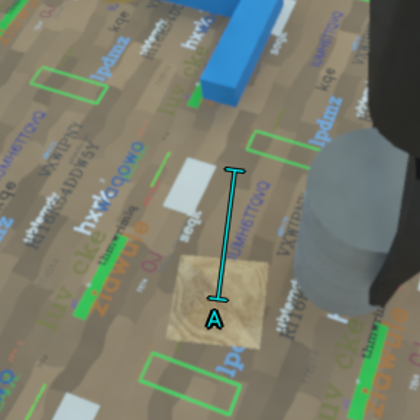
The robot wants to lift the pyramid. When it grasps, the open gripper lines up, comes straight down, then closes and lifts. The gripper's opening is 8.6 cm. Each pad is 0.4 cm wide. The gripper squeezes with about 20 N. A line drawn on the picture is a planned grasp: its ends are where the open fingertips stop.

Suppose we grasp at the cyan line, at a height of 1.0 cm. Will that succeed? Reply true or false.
false
